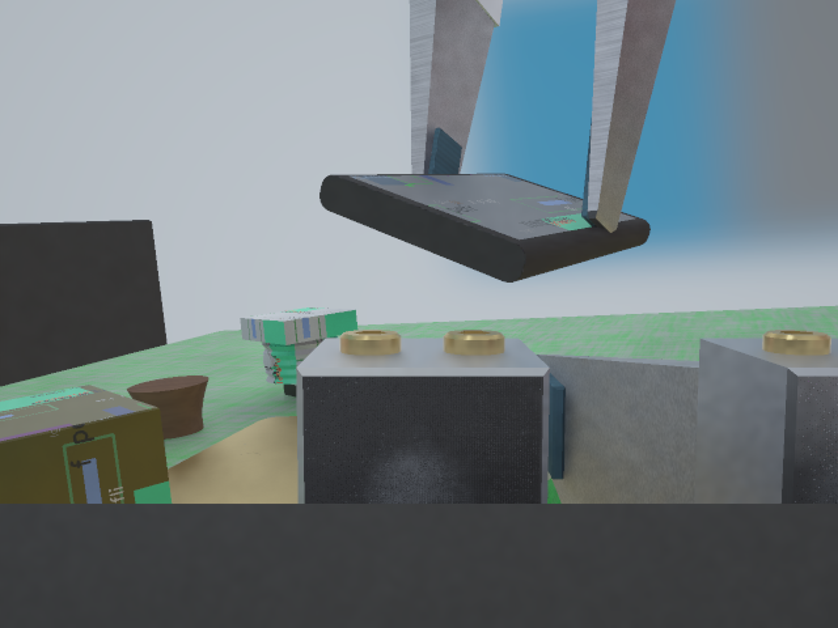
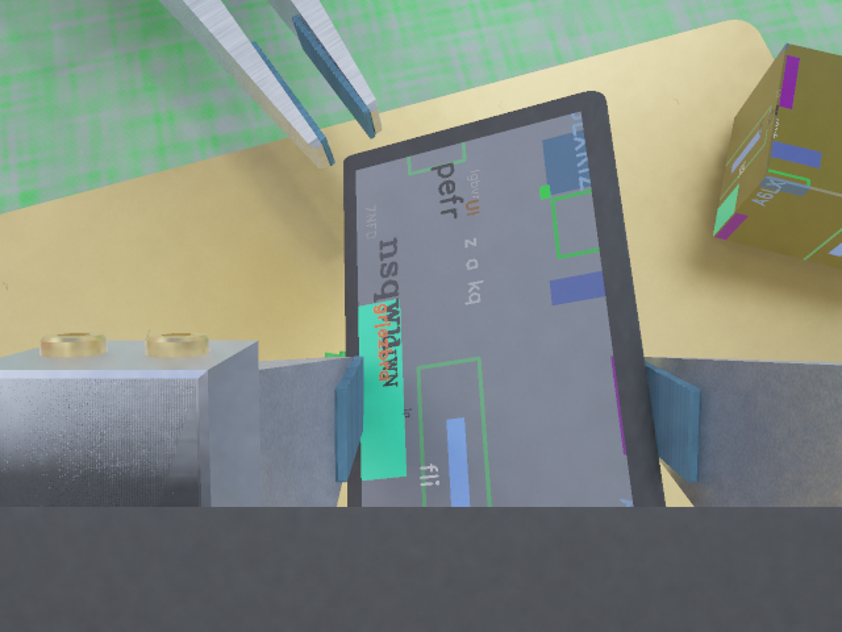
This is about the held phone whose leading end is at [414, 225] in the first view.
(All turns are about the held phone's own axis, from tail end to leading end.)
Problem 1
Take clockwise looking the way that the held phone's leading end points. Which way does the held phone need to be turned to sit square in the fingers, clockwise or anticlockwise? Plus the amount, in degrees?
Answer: 23 deg clockwise
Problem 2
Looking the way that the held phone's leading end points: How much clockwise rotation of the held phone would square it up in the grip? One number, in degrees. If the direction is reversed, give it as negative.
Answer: 23
